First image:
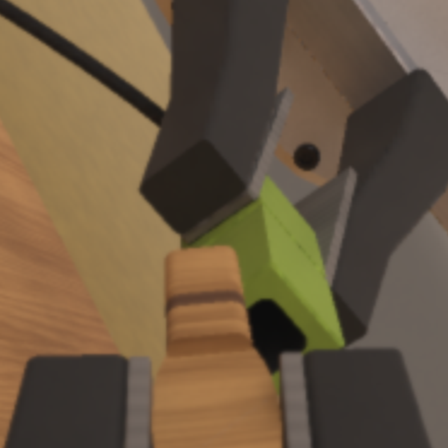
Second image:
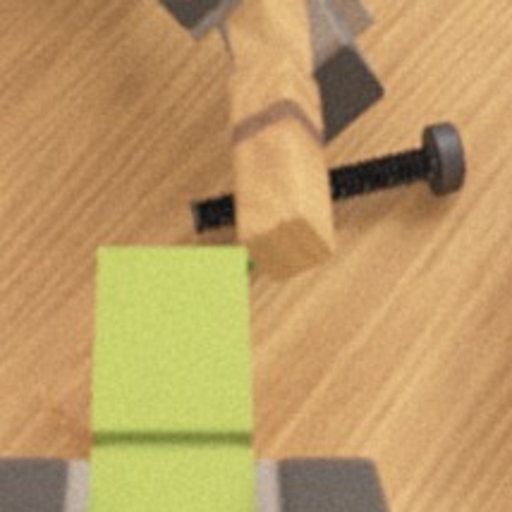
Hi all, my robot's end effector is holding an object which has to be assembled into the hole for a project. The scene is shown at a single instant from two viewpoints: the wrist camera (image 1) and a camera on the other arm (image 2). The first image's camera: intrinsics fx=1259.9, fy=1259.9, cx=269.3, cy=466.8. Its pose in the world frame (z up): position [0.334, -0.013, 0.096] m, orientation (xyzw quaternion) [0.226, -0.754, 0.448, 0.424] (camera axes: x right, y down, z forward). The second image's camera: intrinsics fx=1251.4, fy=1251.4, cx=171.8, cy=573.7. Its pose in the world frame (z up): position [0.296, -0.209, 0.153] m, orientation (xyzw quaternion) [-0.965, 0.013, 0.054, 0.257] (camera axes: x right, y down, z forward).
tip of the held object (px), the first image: [202, 280]
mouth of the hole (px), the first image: [262, 340]
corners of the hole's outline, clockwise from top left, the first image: [212, 336], [267, 293], [312, 344], [257, 385]
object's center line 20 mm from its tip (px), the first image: [211, 368]
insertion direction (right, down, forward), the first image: [-0.06, -0.49, 0.87]
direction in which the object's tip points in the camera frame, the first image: [-0.08, -0.49, 0.87]
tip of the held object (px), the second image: [287, 251]
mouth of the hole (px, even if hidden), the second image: [172, 294]
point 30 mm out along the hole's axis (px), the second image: [172, 61]
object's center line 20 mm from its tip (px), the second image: [273, 93]
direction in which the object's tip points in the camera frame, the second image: [0.02, 0.88, -0.47]
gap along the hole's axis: 4.5 mm
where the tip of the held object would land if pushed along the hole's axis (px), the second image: [289, 289]
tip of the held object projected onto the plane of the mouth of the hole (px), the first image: [202, 264]
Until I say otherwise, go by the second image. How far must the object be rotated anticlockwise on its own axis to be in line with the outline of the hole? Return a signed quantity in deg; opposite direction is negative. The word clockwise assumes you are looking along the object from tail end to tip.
35
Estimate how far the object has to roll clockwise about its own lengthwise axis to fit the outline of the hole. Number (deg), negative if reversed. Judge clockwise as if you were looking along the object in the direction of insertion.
-35
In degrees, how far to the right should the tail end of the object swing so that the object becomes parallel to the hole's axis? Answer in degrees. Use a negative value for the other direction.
1
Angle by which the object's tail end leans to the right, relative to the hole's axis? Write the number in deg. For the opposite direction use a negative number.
-1
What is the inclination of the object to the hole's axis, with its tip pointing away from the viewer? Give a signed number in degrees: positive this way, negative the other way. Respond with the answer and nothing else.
1
